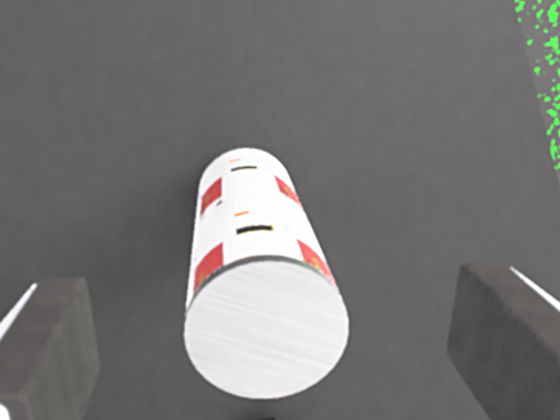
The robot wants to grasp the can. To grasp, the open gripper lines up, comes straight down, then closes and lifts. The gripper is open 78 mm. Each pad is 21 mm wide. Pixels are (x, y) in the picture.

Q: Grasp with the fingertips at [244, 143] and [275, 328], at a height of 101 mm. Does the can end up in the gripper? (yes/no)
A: no
